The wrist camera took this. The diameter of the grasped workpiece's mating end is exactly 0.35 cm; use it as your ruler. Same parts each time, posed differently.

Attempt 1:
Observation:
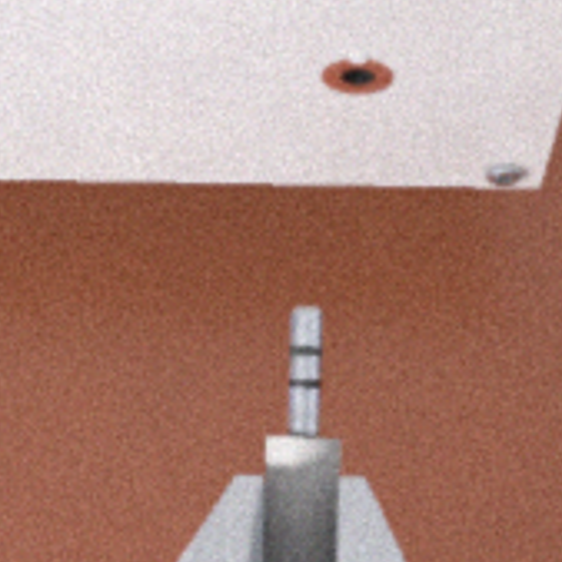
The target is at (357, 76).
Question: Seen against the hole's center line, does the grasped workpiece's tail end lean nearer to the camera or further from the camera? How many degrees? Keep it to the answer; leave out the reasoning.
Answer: 16° further
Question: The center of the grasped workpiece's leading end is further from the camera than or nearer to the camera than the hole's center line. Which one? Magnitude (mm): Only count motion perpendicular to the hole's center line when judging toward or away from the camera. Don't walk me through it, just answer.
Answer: 2.3 mm nearer
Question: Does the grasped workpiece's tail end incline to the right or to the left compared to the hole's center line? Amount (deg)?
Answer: 1° left
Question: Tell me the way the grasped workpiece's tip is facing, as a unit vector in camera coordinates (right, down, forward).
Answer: [0.03, -0.99, 0.10]

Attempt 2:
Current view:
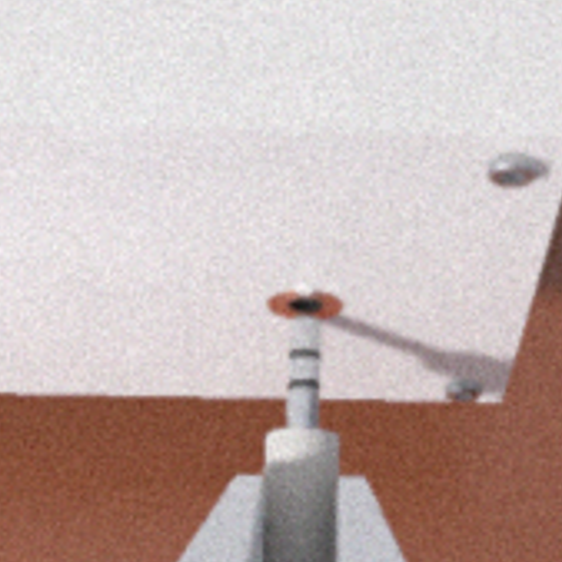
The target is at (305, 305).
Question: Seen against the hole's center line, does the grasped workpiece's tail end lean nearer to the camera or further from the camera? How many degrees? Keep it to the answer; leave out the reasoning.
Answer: 3° further
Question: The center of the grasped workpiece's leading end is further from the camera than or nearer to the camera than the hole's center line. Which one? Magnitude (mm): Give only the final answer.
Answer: 1.3 mm further
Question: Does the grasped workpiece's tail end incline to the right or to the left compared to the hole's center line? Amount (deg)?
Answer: 0°
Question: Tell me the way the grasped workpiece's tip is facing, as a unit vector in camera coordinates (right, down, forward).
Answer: [0.01, -0.93, 0.37]

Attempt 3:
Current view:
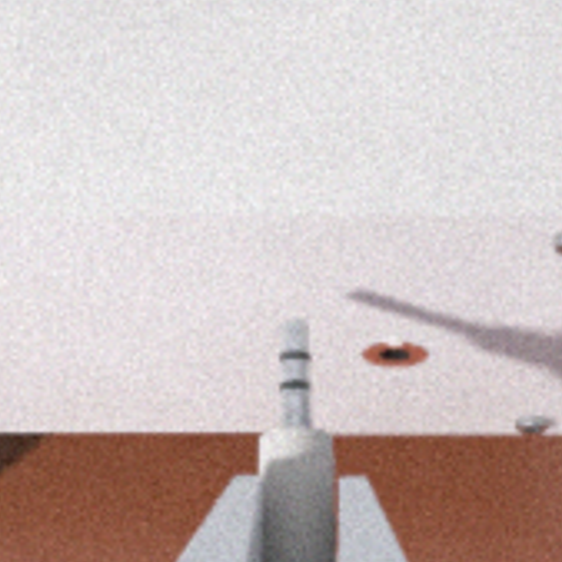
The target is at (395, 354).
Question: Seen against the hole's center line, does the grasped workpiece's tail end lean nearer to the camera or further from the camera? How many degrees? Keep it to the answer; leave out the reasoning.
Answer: 1° further
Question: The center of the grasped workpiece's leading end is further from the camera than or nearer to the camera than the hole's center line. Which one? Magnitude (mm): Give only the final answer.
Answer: 23.6 mm nearer
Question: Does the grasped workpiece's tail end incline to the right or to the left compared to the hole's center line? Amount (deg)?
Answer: 3° right
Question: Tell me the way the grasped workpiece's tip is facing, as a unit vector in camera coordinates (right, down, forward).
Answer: [-0.04, -0.90, 0.42]

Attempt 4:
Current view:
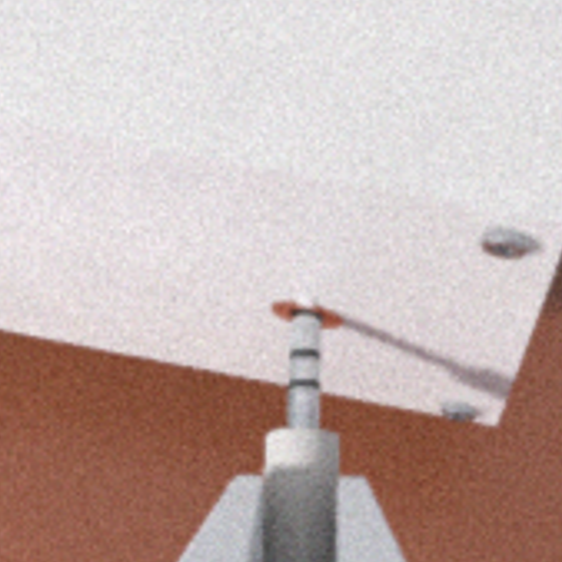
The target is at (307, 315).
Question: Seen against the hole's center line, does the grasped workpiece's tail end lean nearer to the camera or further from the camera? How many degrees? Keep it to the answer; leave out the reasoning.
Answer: 2° nearer
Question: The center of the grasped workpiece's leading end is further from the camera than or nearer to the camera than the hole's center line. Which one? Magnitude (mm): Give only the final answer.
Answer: 3.4 mm nearer
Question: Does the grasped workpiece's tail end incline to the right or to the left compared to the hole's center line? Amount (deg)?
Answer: 10° right
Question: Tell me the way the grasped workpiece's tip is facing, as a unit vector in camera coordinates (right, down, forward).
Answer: [0.01, -0.93, 0.37]

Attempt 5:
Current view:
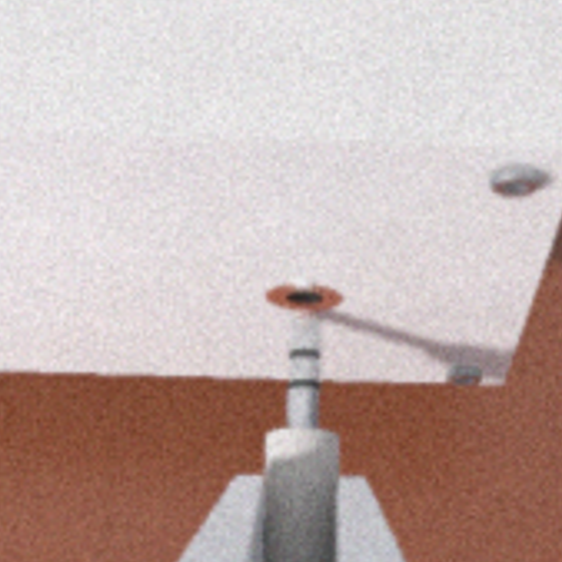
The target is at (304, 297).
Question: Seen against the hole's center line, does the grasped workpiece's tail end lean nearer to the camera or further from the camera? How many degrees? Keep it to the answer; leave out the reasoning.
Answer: 0°
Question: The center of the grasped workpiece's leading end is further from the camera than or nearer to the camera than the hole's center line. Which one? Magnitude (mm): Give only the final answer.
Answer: 3.7 mm further
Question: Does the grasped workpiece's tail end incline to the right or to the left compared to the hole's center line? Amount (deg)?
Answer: 1° right
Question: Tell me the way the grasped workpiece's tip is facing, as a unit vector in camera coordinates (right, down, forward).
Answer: [0.01, -0.93, 0.37]

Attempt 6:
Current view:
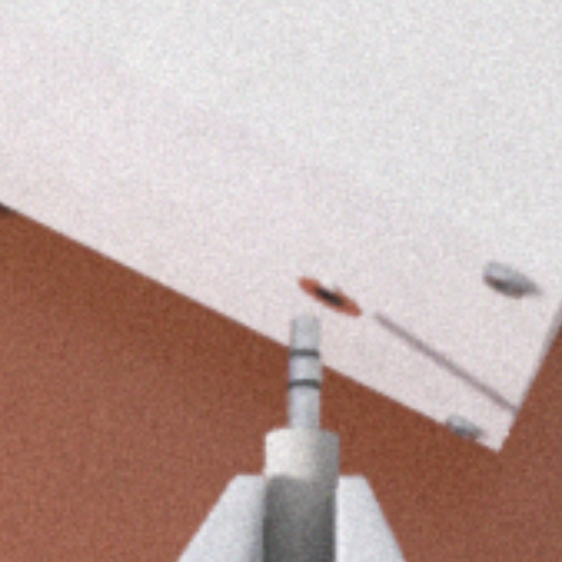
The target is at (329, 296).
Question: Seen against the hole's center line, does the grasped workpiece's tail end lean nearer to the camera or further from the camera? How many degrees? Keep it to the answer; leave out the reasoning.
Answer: 7° nearer
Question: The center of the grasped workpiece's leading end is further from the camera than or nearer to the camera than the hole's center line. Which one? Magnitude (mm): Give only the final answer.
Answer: 6.2 mm nearer
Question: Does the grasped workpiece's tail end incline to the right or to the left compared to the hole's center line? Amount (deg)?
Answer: 26° right
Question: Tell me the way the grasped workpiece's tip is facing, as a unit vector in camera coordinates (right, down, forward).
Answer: [0.01, -0.93, 0.37]

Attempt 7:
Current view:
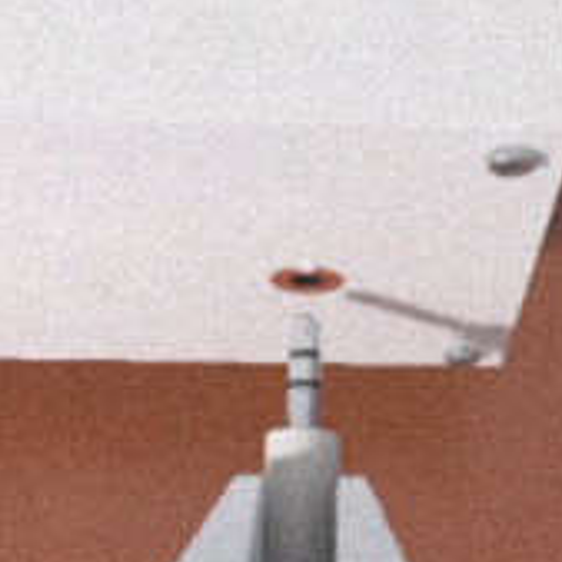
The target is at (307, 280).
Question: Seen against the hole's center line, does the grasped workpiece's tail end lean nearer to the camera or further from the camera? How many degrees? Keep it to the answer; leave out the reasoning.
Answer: 0°
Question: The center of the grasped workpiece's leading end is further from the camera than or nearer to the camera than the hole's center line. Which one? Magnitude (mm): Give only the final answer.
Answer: 0.0 mm
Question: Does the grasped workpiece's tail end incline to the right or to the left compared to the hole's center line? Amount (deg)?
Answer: 0°
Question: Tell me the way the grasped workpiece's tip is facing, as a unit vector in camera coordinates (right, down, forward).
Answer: [0.01, -0.93, 0.37]

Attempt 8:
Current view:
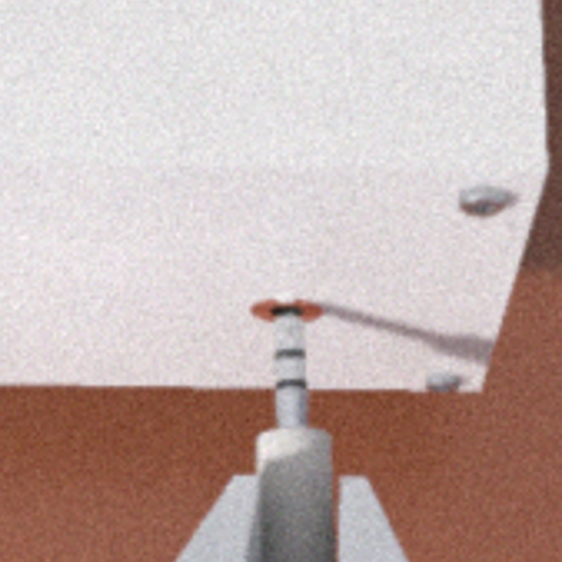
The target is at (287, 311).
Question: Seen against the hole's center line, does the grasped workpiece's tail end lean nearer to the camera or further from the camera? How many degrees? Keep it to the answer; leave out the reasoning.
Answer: 0°
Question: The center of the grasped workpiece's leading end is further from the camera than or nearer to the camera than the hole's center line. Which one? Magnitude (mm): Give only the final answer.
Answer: 4.2 mm nearer
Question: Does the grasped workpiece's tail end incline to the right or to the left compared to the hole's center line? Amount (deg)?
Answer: 4° right
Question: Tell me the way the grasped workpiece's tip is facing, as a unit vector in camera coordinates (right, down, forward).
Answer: [-0.06, -0.93, 0.37]
